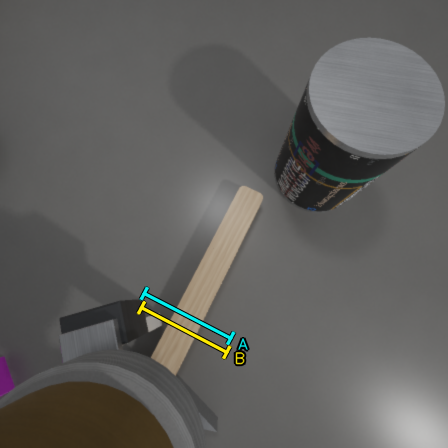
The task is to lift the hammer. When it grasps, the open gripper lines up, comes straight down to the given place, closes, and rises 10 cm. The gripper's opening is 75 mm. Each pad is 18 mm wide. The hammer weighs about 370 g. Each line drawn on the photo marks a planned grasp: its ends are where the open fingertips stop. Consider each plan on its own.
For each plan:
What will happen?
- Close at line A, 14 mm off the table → It's held firmly, and lifts cleanly.
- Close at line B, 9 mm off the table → It's held firmly, and lifts cleanly.
